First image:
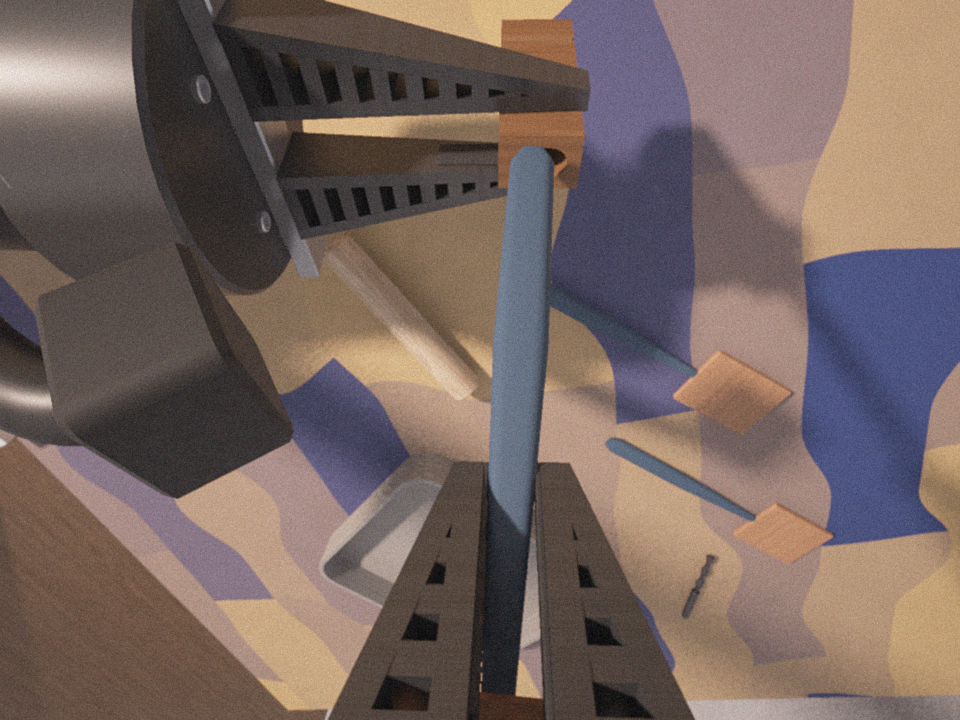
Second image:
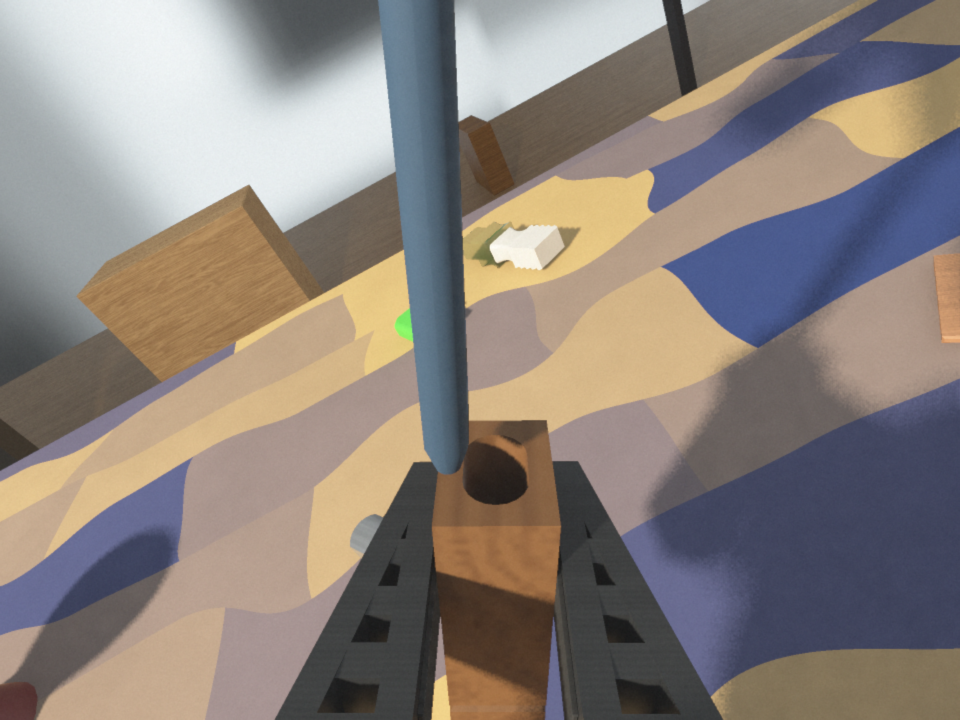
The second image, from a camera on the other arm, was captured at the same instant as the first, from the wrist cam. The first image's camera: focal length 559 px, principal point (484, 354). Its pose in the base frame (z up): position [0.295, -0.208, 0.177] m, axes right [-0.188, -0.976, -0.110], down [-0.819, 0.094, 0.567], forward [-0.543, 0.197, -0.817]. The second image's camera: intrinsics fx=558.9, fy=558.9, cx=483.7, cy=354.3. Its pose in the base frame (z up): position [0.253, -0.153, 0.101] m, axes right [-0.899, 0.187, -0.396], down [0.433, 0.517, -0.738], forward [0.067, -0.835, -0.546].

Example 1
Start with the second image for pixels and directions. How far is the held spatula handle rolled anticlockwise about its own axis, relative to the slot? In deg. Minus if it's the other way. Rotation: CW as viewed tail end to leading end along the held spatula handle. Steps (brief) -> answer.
Across its leading end, its midline runs from (436, 457) to (461, 456)
Matched to the slot, that would run from (436, 456) to (461, 456)
So it's rolled about 1° anticlockwise
Final answer: 1

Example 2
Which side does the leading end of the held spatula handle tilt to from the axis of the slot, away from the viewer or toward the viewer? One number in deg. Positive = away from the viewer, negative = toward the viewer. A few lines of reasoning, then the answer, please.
Leading end at (448, 456)
30 mm back along its center line: (430, 191)
If it were straight, that would be at (430, 185)
The difference has a component of 6.1 px toward the viewer
At about 3.42 px/mm, that's 6.1 / 3.42 = 1.8 mm
Its tail end leans asin(1.8 / 30) = 3° that way, so its leading end points away from the viewer
Final answer: 3

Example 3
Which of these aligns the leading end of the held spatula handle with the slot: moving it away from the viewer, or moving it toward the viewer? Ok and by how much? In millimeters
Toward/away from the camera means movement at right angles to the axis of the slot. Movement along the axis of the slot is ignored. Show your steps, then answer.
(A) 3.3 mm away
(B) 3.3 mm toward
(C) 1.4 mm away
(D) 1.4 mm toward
The second image: leading end at (448, 456), slot at (495, 467)
The first image: leading end at (533, 152), slot at (539, 163)
Let g be the gap along the axis, d the offset away from the second image's camera, and s the offset to the right in the second image
s ≈ -5.3 mm
In the second image it looks 1.2 mm out along the axis: 0.73 g + 0.69 d + 0.04 s = 1.2
In the first image it looks -1.2 mm across the axis (right is positive): 1.0 d - 0.04 s = -1.2
Solving: g = 3.3 mm, d = -1.4 mm
Final answer: C

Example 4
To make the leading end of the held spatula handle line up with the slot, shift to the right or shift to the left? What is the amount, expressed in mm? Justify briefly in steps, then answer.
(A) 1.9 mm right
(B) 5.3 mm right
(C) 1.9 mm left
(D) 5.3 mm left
Leading end at (448, 456), slot at (495, 467)
Gap along the axis ≈ 3.2 mm
Pushed straight in, it lands at (450, 478)
Its miss has a component of 45.7 px to the left
Scale that way ≈ 8.65 px/mm
Offset = 45.7 / 8.65 = 5.3 mm
Final answer: B

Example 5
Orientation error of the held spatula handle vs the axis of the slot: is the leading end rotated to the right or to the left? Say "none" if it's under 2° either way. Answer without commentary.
none
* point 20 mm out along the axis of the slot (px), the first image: (542, 230)
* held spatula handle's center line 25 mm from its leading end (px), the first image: (527, 243)
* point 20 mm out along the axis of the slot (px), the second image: (494, 315)
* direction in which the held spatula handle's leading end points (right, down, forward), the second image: [0.01, 0.82, 0.58]
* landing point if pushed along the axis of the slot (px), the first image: (532, 142)

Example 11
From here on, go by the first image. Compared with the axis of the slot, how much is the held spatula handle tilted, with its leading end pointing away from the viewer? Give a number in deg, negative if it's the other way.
0

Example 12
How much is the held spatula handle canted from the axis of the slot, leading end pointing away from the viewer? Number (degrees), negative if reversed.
0

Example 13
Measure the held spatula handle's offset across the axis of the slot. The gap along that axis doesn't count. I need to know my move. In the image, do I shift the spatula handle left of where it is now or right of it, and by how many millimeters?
Right of it, 1.3 mm

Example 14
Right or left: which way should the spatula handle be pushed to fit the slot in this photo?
It should be pushed to the right.

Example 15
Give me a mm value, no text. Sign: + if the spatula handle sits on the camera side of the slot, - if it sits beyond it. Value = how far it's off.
5.3

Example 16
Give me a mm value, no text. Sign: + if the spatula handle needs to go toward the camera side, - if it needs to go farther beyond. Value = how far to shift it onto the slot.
-5.3
